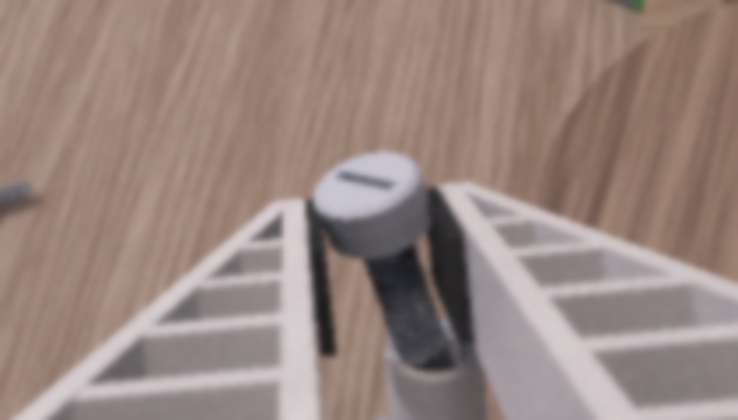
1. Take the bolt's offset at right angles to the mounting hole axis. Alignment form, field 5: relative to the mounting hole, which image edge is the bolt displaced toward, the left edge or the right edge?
Left edge
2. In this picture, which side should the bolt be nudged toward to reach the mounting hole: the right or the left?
It should be nudged toward the right.
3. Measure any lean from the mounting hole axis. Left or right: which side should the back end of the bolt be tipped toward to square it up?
Right
